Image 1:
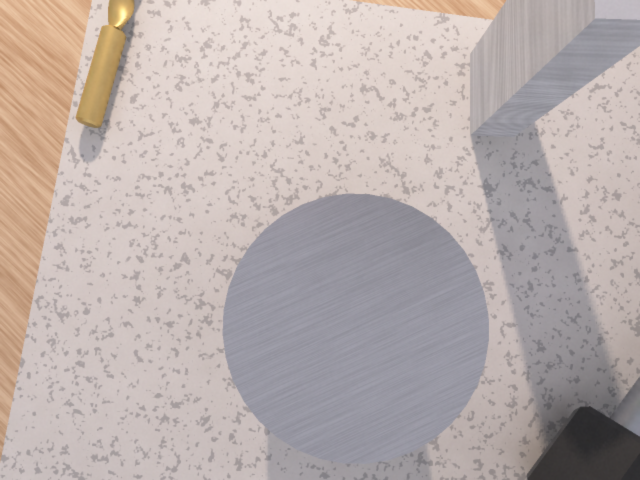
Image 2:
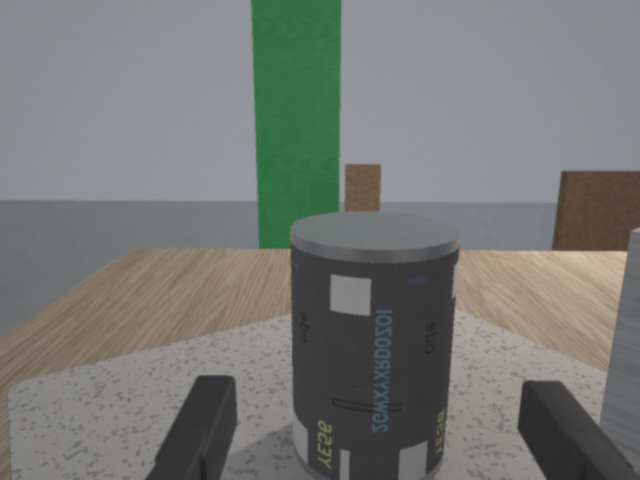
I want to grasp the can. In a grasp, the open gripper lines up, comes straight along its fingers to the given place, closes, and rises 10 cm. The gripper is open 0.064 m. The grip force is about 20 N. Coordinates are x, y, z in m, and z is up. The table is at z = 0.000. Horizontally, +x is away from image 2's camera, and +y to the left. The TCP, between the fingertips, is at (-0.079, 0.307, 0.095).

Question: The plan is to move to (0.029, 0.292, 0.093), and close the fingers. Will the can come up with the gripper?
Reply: No

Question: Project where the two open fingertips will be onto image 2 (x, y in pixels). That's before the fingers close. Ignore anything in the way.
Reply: (311, 267) and (455, 268)

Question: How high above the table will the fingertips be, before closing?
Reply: 0.093 m
